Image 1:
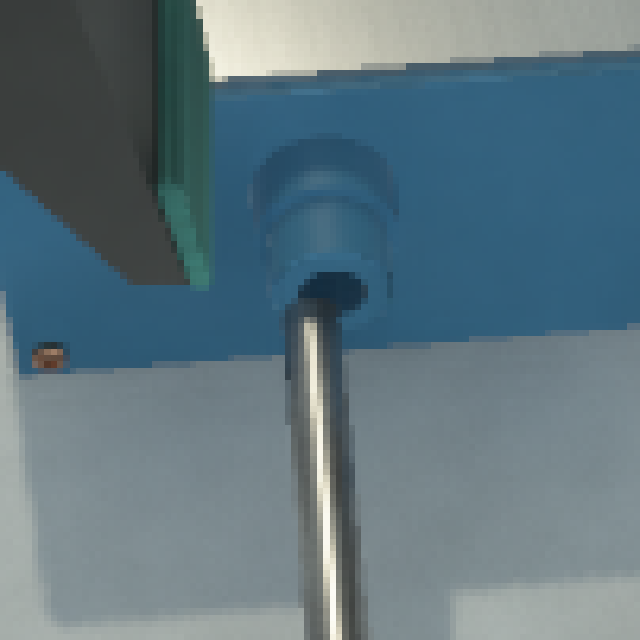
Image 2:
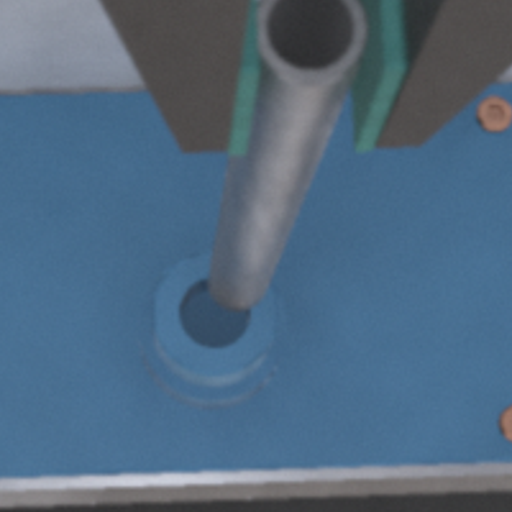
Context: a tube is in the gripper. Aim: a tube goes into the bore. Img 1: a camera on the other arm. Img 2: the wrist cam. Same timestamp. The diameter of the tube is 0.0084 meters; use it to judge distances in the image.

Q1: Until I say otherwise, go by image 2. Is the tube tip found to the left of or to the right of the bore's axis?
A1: Right
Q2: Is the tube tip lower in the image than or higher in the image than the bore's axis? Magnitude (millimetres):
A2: 4.3 mm higher
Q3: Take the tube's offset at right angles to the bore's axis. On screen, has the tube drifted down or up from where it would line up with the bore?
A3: Up
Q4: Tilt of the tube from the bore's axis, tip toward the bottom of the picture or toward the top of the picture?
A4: Up
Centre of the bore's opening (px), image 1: (332,294)
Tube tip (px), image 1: (311,316)
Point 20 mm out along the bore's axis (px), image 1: (341,401)
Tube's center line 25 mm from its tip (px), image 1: (321,446)
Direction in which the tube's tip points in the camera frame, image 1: [-0.11, -0.69, 0.71]
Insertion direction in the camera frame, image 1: [-0.11, -0.73, 0.67]
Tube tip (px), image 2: (237,282)
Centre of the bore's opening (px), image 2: (215,312)
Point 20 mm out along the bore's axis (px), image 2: (218,286)
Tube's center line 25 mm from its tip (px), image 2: (244,256)
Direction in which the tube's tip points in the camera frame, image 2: [-0.03, 0.22, 0.98]
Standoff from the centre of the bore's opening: 0.4 mm
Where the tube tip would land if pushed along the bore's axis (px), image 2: (237,282)
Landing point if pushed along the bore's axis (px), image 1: (310,314)
